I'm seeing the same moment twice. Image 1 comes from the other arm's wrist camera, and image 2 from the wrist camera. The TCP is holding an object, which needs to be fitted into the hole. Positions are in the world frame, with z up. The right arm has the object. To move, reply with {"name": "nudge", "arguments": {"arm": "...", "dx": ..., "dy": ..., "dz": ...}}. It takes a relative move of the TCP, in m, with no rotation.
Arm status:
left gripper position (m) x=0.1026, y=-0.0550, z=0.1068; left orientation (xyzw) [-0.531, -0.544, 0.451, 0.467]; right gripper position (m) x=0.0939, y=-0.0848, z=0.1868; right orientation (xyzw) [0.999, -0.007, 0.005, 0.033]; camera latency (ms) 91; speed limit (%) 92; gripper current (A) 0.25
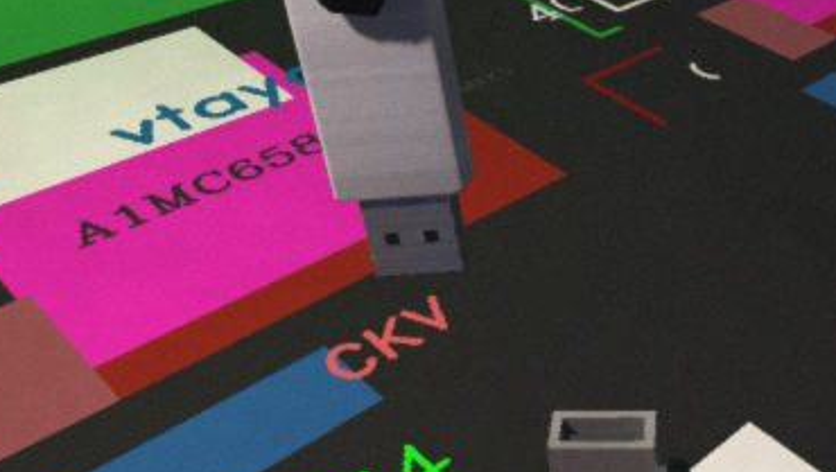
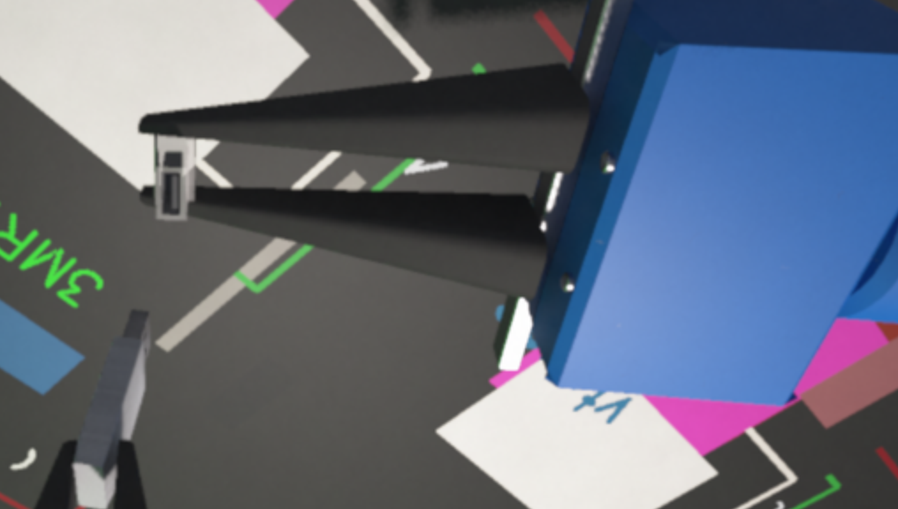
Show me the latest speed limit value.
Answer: 92%

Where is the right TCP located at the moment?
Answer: x=0.0939, y=-0.0848, z=0.1868
